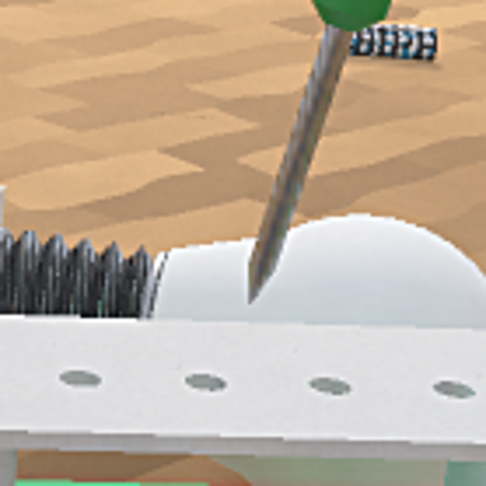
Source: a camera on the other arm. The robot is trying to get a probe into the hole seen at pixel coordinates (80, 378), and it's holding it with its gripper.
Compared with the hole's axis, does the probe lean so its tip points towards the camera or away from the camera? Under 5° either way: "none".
none
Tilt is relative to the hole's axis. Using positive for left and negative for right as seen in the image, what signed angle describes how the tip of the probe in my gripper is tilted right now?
10°
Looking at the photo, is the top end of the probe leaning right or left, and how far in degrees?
Right, 10°
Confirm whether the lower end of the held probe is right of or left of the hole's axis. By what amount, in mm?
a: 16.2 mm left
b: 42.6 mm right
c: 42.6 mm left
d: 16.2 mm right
d
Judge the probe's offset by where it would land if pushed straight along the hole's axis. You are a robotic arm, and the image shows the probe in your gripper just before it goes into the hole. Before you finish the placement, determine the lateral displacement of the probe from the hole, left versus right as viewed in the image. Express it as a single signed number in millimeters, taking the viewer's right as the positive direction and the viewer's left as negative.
+16.2 mm
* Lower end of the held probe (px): (249, 303)
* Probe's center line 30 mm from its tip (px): (341, 24)
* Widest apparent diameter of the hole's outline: 42 px
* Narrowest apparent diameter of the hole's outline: 16 px
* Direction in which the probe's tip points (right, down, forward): [-0.24, 0.92, 0.32]
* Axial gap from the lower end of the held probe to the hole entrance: 9.4 mm
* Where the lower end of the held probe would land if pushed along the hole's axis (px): (238, 388)
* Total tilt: 11°
